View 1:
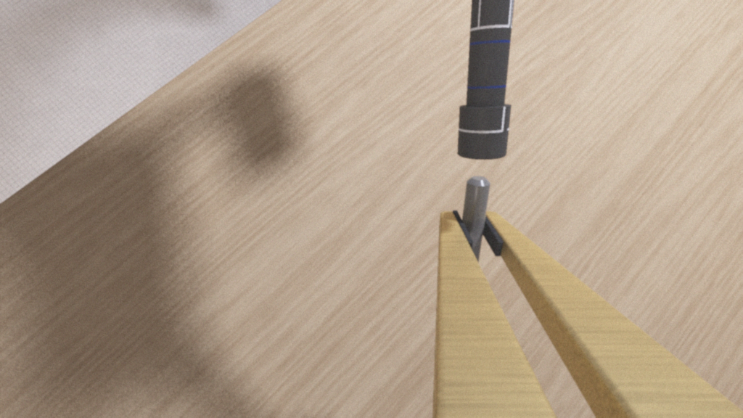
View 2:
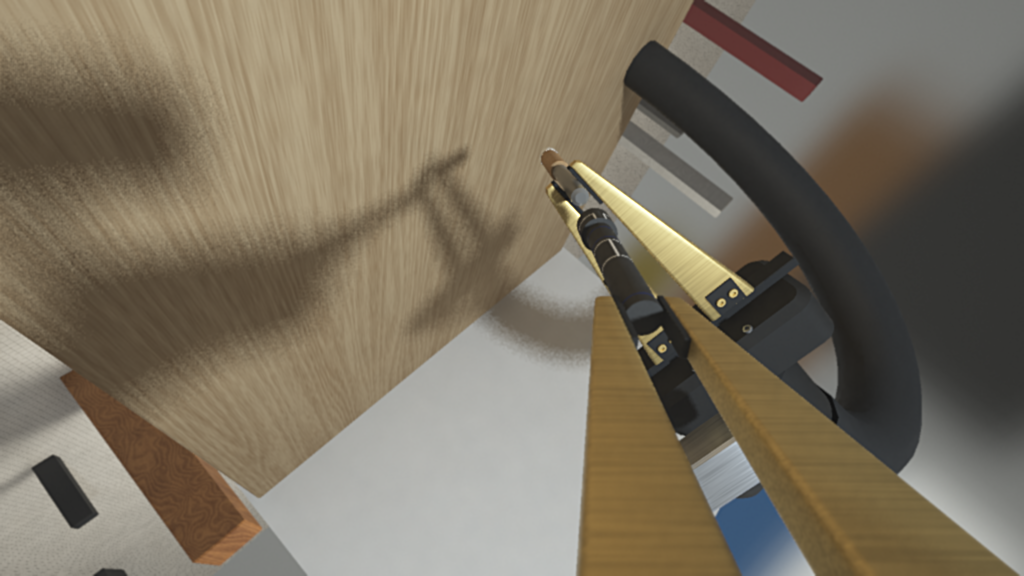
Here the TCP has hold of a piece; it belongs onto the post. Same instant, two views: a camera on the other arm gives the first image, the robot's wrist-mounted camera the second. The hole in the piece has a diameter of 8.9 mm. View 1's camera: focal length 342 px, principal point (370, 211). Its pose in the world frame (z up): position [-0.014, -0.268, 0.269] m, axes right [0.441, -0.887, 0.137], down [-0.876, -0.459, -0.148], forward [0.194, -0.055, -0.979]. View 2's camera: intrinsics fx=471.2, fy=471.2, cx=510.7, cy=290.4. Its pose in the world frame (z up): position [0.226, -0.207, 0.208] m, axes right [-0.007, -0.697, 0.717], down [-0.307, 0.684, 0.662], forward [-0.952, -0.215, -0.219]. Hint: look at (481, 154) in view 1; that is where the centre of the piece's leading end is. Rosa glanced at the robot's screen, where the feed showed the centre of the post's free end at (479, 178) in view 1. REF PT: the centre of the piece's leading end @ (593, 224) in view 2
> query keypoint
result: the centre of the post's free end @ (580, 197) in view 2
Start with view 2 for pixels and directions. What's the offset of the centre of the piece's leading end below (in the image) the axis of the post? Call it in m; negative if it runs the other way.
0.0089
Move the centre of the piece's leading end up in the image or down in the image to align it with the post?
up
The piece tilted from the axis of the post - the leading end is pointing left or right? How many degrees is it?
right, 4 degrees
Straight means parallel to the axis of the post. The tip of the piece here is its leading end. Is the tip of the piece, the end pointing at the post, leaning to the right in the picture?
Yes
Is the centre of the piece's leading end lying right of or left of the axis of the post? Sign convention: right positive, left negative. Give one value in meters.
0.0040
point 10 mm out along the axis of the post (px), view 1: (482, 150)
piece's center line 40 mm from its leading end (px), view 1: (491, 10)
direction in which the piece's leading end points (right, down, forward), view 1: [0.04, 0.93, 0.36]
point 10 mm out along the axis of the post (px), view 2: (585, 203)
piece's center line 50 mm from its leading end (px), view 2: (617, 269)
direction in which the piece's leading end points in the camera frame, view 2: [-0.01, -0.43, 0.90]
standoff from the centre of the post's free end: 0.0108 m
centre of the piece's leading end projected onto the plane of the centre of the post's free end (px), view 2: (588, 216)
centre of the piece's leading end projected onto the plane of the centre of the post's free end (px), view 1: (476, 186)
